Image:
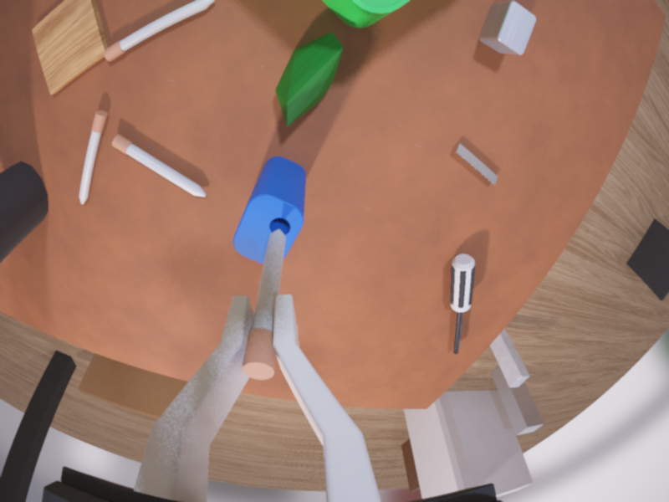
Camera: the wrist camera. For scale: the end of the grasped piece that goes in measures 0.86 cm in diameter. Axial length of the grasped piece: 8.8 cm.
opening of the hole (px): (279,227)
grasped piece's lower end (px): (278,230)
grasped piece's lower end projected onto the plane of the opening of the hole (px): (279,227)
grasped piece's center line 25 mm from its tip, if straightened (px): (274,257)
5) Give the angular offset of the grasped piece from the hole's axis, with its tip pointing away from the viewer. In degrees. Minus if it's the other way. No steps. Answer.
0
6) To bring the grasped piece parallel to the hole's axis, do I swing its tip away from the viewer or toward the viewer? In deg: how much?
0°
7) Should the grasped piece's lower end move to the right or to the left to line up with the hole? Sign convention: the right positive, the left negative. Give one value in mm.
0.2
